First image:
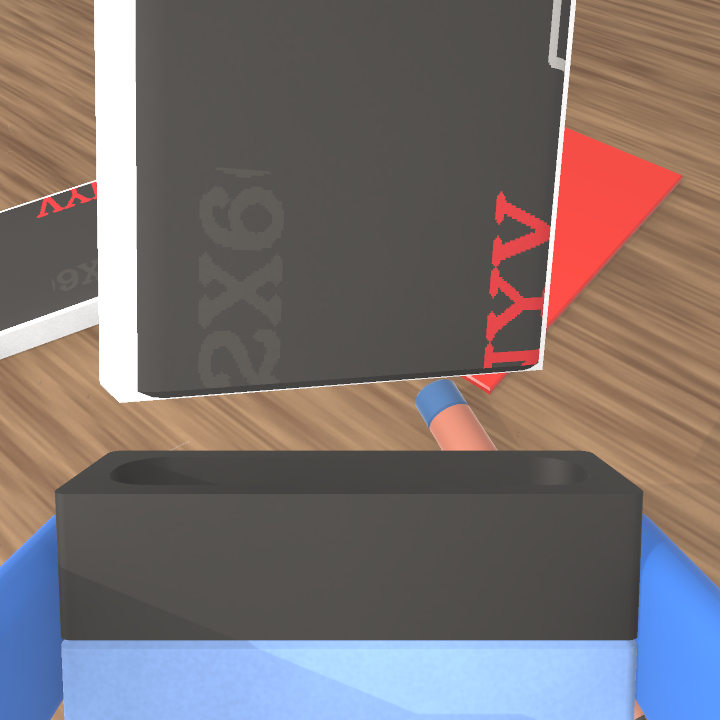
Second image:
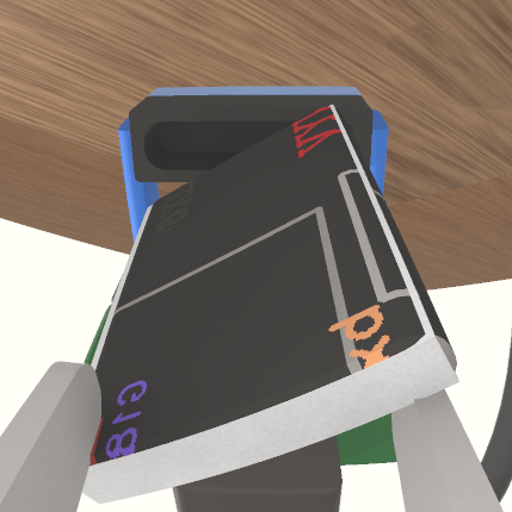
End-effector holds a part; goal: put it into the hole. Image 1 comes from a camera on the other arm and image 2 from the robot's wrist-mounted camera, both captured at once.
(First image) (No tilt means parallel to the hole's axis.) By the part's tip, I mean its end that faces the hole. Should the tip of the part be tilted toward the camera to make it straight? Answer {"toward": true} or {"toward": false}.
{"toward": true}

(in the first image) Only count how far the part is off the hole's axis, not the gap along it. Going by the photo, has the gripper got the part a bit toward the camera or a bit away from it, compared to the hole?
A bit toward the camera, 3.2 mm.

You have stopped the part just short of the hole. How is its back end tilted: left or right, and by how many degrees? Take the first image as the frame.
Right, 3°

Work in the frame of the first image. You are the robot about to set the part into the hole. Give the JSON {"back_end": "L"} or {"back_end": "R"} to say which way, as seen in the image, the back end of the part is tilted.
{"back_end": "R"}

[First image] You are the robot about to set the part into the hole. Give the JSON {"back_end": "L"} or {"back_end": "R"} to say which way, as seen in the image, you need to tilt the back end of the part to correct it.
{"back_end": "L"}
